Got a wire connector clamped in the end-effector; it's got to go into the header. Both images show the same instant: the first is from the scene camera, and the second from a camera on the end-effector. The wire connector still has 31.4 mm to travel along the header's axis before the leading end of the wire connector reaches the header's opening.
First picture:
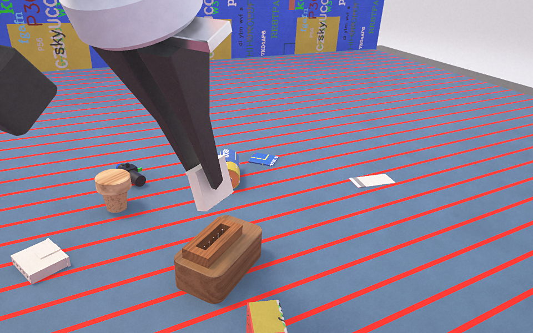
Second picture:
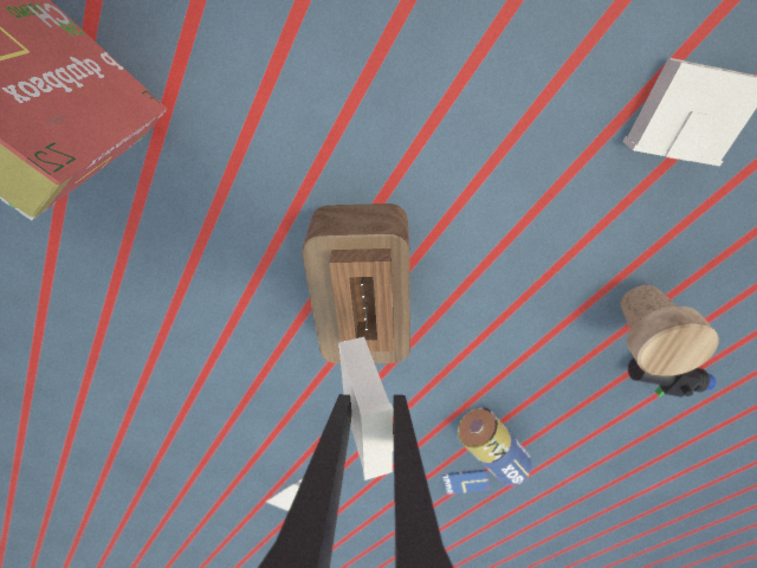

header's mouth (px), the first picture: [213, 236]
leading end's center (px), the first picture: [216, 201]
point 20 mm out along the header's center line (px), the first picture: [213, 214]
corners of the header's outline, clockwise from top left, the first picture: [195, 246], [220, 223], [230, 226], [205, 250]
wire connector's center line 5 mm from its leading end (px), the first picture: [214, 195]
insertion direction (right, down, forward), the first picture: [-0.05, 0.89, 0.46]
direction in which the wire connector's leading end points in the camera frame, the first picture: [0.21, 0.93, 0.29]
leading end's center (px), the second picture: [353, 372]
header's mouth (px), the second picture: [364, 310]
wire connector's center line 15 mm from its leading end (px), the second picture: [365, 407]
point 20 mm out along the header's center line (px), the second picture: [361, 346]
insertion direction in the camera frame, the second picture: [0.02, -0.61, 0.79]
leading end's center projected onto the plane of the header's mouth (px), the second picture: [359, 312]
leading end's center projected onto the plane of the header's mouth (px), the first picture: [216, 236]
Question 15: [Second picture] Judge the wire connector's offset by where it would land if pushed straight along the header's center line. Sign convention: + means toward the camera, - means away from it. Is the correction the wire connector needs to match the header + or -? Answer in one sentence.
The correction is +.
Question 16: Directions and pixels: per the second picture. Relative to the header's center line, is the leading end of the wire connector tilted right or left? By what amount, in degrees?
left, 18.1°
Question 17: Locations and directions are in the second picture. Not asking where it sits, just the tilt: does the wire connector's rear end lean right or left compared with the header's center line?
right
